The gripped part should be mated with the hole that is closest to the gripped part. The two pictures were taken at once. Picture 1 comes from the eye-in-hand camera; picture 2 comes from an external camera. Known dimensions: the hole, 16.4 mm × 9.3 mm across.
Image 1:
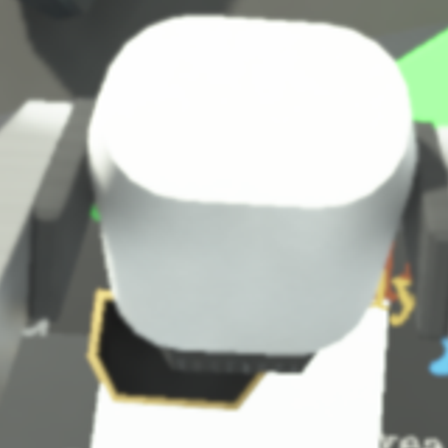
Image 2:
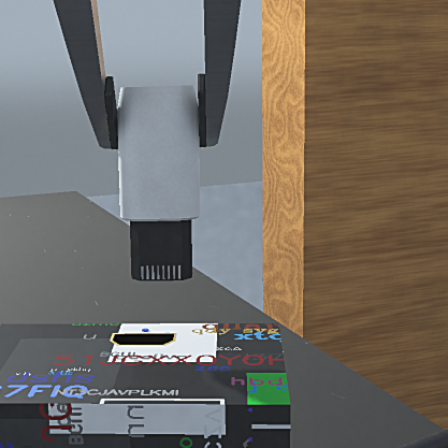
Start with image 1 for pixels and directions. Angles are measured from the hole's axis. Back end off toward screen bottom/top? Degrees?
Toward screen top, 4.9°
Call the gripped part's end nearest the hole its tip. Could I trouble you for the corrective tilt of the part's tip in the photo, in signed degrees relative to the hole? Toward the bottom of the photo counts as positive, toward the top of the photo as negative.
-4.9°
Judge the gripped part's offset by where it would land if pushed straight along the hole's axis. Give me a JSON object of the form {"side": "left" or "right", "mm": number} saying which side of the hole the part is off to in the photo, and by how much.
{"side": "right", "mm": 6}
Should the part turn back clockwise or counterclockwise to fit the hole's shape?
clockwise
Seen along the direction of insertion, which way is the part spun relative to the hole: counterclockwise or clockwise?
It's spun counterclockwise.
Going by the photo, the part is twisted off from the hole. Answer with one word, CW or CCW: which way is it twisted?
CCW
